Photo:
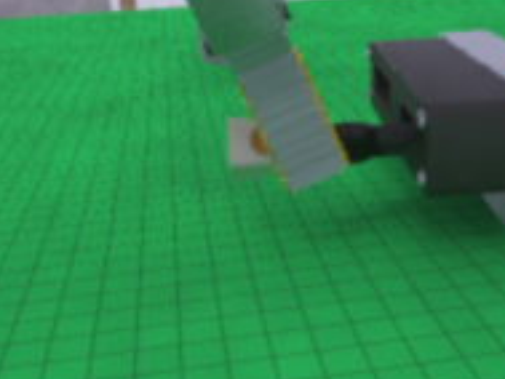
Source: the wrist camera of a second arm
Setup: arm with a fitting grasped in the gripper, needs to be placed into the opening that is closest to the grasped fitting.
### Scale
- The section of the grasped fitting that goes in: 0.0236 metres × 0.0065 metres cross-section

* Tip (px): (408, 139)
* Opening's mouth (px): (407, 122)
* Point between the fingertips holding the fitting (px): (314, 163)
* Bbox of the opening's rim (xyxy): [401, 103, 414, 142]
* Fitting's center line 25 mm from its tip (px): (332, 144)
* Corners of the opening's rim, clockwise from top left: (401, 103), (414, 121), (414, 142), (401, 122)
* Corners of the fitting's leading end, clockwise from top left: (412, 121), (415, 140), (404, 156), (402, 138)
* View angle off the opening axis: 80°
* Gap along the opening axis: 1.0 mm
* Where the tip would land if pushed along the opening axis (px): (411, 139)
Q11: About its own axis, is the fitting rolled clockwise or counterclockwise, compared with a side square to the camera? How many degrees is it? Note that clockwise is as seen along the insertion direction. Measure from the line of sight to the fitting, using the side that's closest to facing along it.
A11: 13° counterclockwise
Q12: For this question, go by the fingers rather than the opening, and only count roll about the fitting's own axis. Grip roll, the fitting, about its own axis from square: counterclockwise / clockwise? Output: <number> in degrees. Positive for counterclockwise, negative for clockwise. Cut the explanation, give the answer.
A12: 25
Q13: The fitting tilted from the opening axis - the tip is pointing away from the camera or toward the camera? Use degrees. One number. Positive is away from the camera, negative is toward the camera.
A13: 0
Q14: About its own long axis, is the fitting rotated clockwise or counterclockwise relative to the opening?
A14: Counterclockwise
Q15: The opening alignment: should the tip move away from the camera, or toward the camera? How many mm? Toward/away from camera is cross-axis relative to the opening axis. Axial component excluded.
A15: Can't tell exactly from this view: probably between 13.0 mm toward and 8.0 mm away. A closer look or another angle would help.
